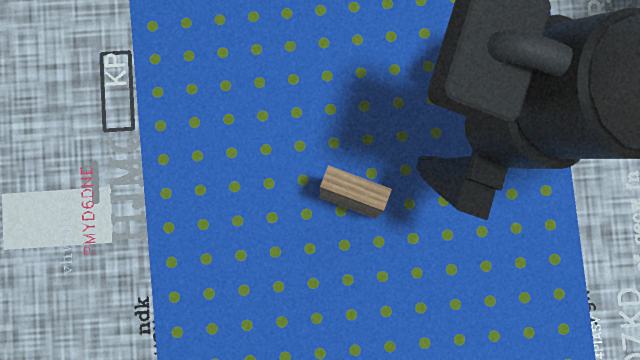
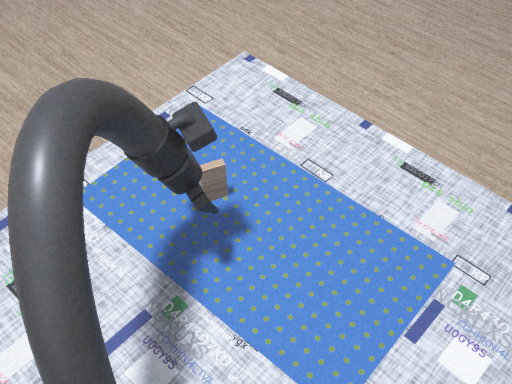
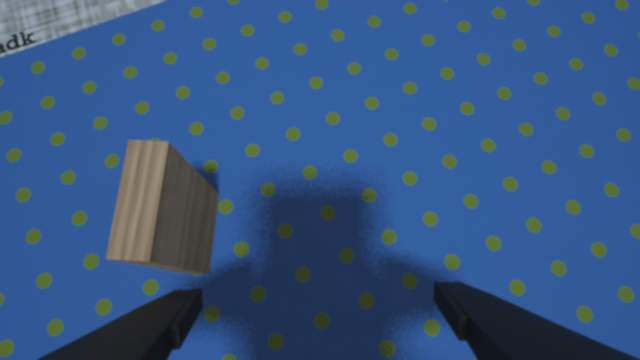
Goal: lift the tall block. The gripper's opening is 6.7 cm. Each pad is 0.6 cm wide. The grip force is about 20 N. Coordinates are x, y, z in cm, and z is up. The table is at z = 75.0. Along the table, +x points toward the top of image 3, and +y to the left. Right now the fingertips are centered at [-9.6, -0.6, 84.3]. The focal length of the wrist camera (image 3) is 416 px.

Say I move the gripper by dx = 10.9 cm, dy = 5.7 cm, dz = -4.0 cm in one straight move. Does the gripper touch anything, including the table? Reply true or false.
true
